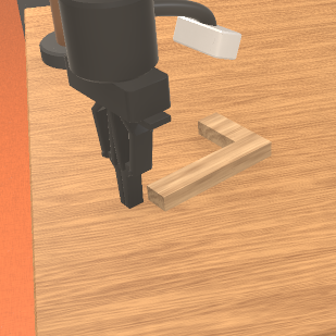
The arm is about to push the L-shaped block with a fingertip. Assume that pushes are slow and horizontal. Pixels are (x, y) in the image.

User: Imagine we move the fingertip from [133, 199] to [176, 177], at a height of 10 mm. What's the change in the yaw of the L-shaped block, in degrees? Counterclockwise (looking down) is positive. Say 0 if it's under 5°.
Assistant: 0
